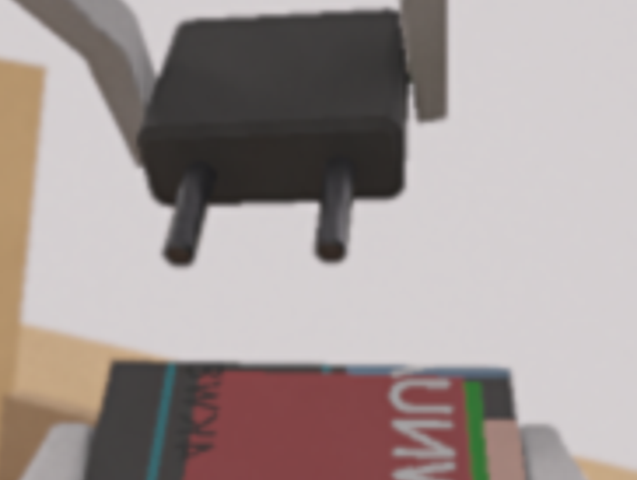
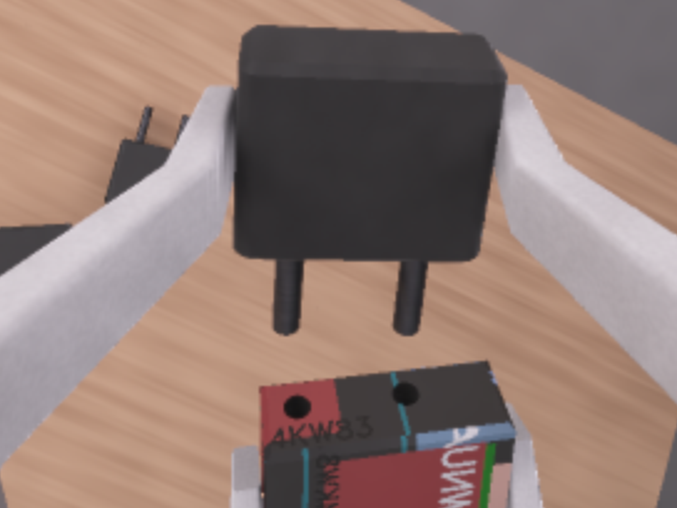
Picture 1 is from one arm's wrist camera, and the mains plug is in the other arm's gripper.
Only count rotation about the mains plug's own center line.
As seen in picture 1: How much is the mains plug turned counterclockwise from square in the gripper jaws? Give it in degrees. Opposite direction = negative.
-4
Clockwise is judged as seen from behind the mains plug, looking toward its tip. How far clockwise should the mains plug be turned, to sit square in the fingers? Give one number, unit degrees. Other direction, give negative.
4
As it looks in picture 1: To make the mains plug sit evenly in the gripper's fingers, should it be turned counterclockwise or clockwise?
Counterclockwise
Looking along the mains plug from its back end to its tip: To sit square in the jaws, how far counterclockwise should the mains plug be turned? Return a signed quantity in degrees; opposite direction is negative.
-4
